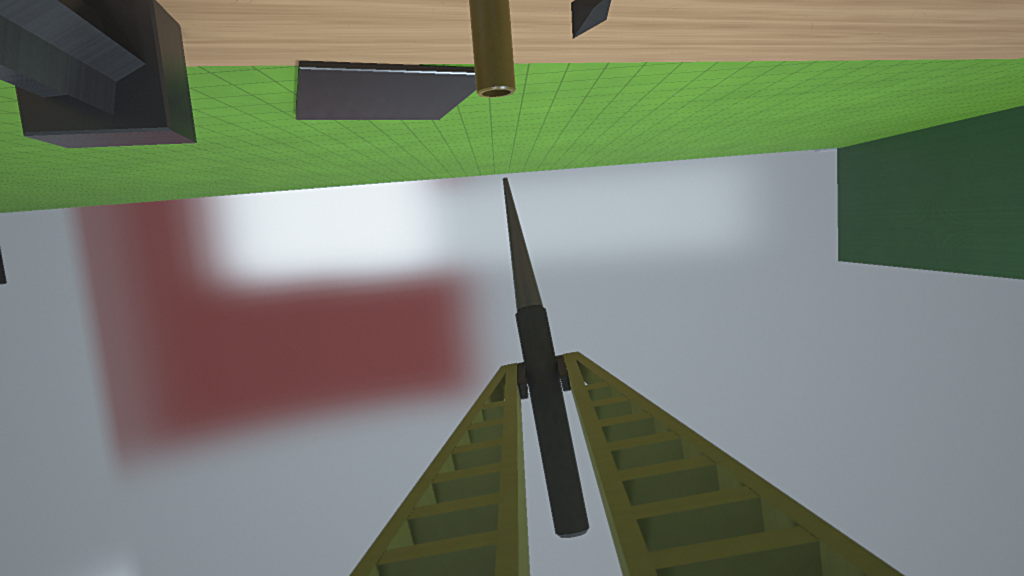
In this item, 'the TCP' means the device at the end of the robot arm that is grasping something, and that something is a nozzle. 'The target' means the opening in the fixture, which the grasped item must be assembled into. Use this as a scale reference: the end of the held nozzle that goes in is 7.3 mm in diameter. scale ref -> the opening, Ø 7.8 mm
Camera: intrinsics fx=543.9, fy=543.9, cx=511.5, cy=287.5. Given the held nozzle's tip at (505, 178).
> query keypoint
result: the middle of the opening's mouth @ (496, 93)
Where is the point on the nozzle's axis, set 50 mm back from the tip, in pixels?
(538, 351)
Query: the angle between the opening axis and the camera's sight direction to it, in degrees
77°
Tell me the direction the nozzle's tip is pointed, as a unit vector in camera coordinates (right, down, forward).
[-0.18, -0.95, 0.25]
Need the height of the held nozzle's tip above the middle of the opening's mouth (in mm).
22 mm
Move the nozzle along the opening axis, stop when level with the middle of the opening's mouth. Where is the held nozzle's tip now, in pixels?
(498, 97)
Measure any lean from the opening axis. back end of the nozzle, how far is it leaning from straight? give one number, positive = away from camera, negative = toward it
-21°
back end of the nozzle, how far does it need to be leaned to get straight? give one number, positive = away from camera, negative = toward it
+21°
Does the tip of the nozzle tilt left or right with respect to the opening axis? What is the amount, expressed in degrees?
left, 6°
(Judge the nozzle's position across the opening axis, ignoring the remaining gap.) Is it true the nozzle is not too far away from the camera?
No
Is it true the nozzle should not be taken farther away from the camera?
Yes
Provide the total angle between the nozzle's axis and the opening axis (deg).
21°
